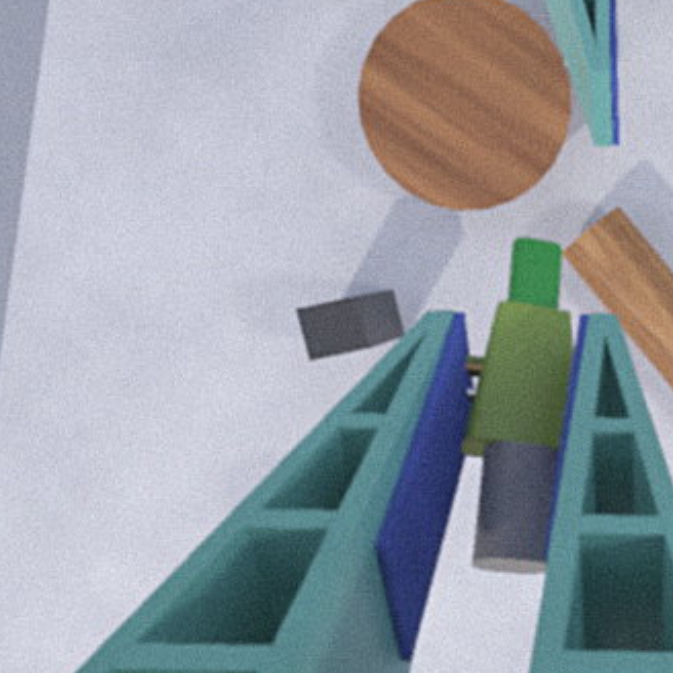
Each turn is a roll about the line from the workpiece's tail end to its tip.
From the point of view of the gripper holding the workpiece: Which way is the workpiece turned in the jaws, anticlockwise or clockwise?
Clockwise
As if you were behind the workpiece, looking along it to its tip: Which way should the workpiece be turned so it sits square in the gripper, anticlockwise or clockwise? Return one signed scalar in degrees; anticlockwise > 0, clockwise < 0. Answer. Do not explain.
18
